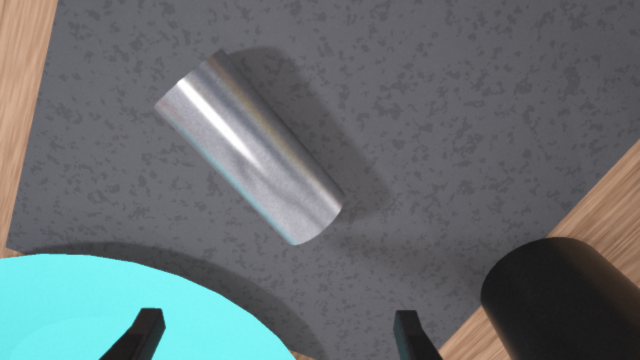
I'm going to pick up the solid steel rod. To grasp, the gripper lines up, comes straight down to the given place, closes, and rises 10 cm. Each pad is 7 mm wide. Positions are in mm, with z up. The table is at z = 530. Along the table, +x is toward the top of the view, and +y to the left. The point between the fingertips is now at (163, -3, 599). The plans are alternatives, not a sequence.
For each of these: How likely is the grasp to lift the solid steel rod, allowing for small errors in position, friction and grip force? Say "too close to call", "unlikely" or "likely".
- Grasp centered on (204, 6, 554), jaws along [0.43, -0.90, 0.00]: too close to call
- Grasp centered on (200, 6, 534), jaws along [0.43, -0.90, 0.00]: likely
